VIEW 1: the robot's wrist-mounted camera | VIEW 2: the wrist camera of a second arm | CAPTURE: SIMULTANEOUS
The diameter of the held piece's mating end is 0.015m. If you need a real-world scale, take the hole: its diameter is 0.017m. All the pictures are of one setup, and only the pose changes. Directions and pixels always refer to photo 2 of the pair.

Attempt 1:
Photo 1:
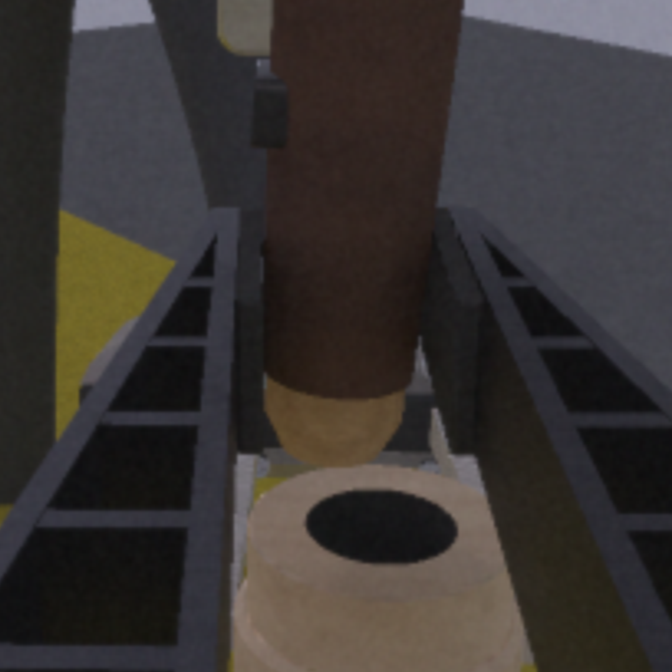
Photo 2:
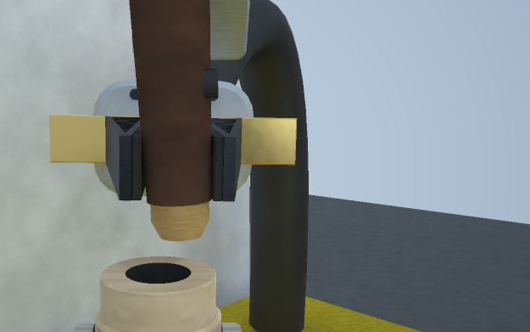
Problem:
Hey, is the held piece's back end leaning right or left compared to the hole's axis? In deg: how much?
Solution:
3° left
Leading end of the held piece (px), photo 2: (181, 235)
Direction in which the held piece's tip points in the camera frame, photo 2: [0.05, 0.99, 0.13]

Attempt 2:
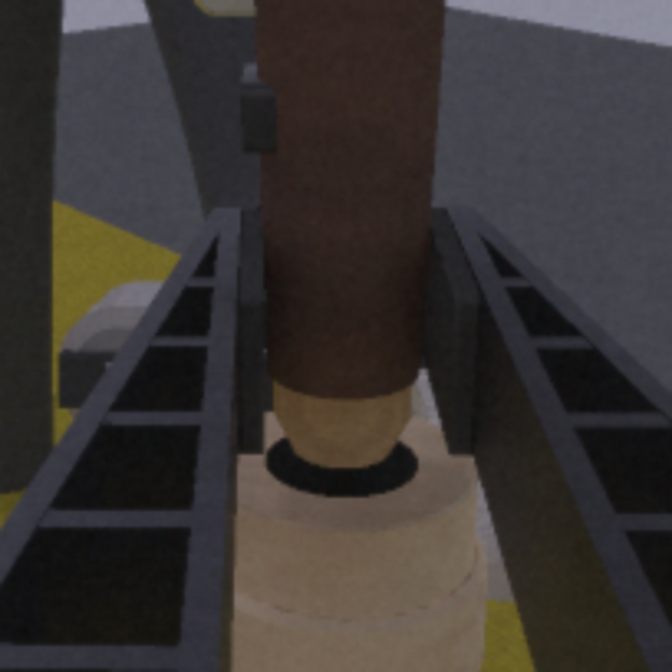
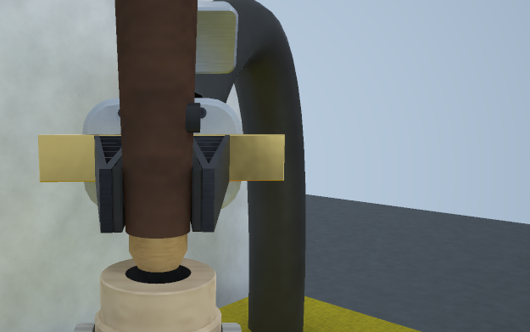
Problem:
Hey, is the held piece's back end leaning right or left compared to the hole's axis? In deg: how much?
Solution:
0°
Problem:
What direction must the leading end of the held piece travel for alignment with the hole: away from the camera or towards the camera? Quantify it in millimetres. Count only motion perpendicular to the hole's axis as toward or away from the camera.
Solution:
0 mm
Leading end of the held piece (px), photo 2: (158, 265)
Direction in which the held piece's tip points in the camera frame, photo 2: [0.00, 0.99, 0.13]
